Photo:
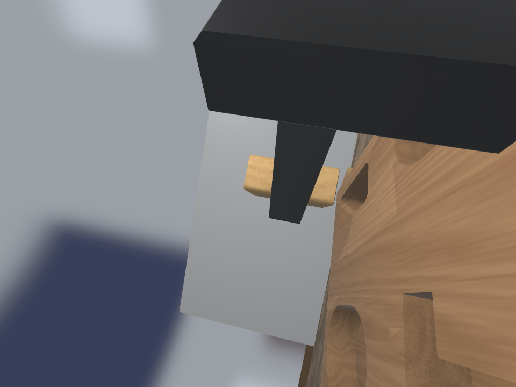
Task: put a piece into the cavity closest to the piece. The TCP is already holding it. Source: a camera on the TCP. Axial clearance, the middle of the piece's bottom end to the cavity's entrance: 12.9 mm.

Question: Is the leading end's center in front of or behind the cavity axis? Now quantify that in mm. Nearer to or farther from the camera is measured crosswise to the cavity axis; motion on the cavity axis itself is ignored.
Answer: Hard to tell from this view: probably between 4 mm in front and 6 mm behind. A closer look or another angle would help.

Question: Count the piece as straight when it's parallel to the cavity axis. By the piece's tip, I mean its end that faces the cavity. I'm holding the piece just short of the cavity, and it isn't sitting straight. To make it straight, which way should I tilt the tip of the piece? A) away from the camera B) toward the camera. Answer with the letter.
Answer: A

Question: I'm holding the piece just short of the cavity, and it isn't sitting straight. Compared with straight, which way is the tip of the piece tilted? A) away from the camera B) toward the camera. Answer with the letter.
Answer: B

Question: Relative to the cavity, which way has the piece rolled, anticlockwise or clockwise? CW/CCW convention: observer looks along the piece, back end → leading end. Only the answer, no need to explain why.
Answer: Clockwise

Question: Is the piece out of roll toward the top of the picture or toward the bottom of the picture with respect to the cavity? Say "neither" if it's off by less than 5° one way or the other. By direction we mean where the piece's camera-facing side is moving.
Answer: Down

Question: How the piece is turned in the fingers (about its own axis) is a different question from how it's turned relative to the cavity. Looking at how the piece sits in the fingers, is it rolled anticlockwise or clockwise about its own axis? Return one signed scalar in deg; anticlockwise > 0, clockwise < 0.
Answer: -26.1

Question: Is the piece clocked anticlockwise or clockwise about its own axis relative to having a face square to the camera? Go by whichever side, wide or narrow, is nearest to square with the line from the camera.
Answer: Anticlockwise

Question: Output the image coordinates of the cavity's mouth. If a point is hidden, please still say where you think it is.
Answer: x=351, y=199

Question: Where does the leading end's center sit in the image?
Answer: x=329, y=191

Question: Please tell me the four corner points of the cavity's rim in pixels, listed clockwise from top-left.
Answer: x=368, y=159, x=367, y=199, x=337, y=229, x=340, y=199

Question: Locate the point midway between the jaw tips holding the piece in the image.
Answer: x=289, y=191

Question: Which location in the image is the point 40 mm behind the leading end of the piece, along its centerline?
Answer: x=267, y=180

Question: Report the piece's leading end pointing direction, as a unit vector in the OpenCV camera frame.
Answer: [0.97, 0.18, -0.16]

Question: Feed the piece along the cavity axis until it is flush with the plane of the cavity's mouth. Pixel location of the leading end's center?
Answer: x=350, y=194

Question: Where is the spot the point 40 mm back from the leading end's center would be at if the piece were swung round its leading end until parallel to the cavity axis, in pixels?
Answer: x=266, y=180
